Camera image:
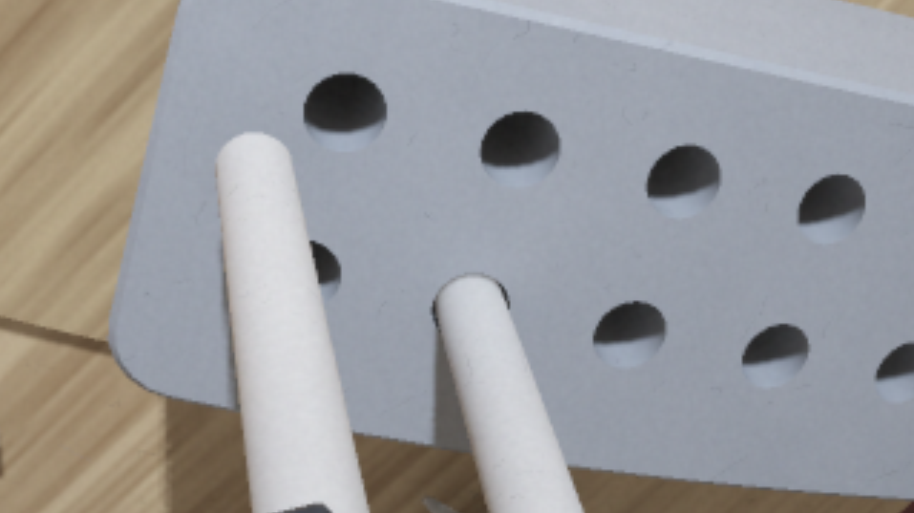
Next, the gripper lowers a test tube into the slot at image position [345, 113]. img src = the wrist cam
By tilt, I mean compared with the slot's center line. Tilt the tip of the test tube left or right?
Right

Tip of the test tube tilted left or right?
Left

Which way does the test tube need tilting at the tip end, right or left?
Right

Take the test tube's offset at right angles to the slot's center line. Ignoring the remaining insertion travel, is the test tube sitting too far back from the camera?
Yes.

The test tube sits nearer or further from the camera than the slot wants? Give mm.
Further, 2.2 mm.

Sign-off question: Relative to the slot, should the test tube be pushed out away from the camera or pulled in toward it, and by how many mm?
In toward the camera, 2.2 mm

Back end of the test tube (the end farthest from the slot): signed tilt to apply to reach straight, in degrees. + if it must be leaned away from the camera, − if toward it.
-8°

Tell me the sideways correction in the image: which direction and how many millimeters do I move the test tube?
Right, 10.2 mm
